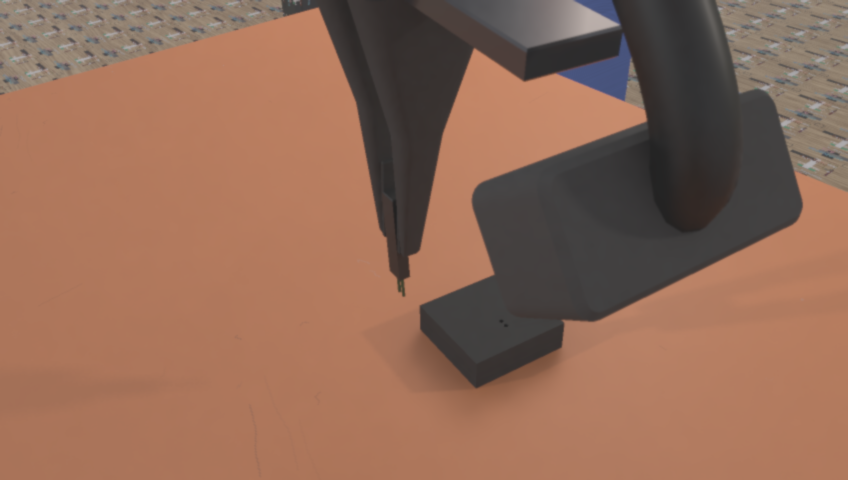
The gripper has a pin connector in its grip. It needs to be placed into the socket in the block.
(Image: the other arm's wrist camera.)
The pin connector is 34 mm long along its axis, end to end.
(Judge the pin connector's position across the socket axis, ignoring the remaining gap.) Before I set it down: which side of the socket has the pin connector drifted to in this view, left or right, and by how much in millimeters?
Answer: Left, 31.4 millimeters
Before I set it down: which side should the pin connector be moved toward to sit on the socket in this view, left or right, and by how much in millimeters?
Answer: Right, 31.4 millimeters
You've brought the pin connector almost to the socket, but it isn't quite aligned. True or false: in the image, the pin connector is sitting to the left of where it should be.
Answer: True
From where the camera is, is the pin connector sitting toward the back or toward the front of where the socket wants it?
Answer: front
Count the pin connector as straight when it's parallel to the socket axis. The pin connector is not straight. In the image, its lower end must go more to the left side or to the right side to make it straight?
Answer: left
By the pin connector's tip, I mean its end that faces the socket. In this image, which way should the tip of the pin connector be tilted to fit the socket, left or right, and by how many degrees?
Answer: Left, 2 degrees
